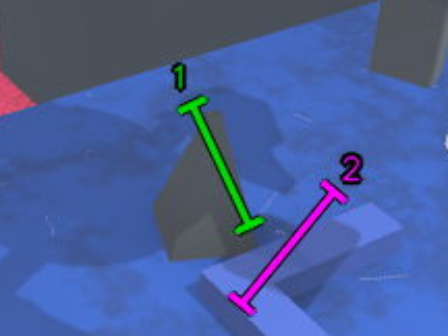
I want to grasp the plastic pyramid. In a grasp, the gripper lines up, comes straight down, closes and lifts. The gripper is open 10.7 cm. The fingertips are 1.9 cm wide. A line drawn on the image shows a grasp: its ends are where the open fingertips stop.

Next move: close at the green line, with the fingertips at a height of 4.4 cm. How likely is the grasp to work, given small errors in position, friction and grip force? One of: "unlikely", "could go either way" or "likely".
likely
